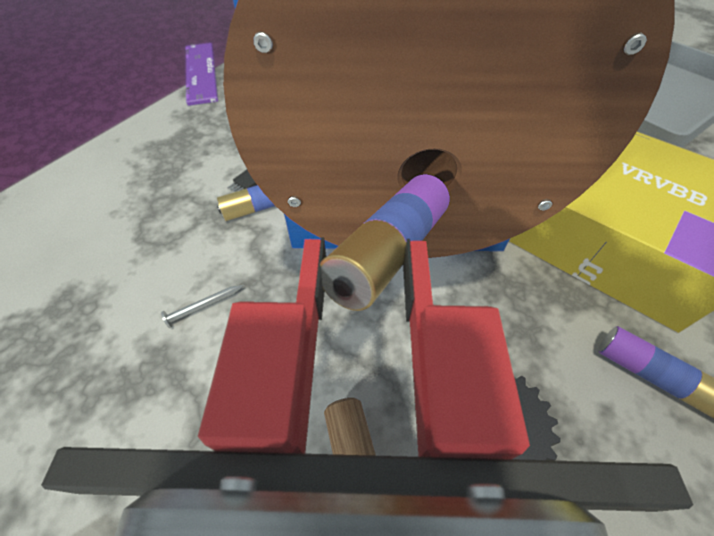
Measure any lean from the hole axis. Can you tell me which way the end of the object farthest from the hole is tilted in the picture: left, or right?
Left

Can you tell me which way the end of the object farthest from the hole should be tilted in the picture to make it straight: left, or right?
Right

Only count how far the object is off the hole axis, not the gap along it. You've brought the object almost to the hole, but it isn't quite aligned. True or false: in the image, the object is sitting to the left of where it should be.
True

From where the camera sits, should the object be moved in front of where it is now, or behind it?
in front

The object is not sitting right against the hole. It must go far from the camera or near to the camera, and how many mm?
Near to the camera, by 3.6 mm.

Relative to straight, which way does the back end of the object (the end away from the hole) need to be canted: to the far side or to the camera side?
Far side

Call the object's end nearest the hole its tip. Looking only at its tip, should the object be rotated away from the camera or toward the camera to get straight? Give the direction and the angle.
Toward the camera, 24°

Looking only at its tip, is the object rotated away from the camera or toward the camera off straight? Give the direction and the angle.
Away from the camera, 24°
